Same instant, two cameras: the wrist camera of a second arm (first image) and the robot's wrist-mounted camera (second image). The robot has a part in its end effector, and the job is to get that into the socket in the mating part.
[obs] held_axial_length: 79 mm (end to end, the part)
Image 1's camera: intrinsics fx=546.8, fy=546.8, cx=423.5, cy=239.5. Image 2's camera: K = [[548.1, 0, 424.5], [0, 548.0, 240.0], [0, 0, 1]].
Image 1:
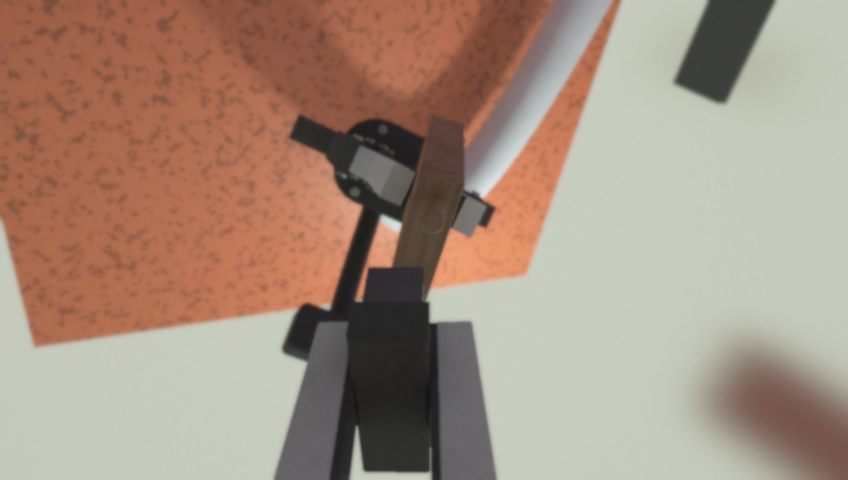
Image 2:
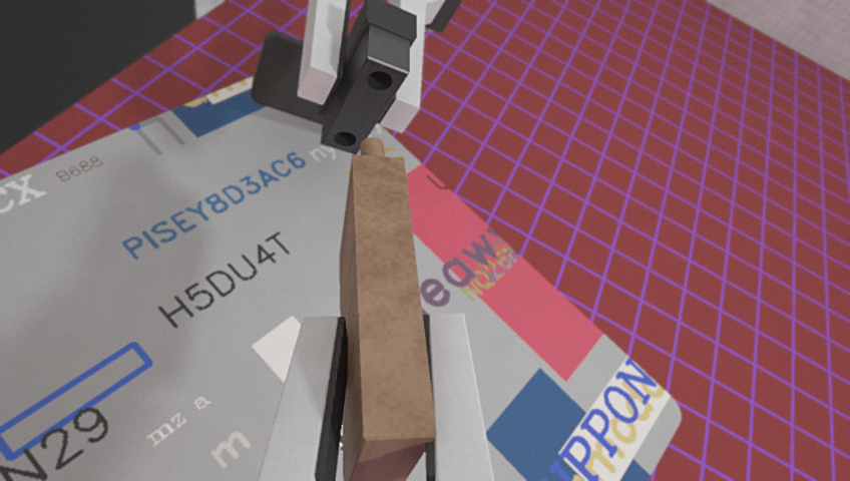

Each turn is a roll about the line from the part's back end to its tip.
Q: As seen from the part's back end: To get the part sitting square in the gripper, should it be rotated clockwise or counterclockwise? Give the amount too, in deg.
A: 11 degrees counterclockwise
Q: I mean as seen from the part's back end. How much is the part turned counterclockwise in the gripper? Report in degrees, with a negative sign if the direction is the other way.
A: -11
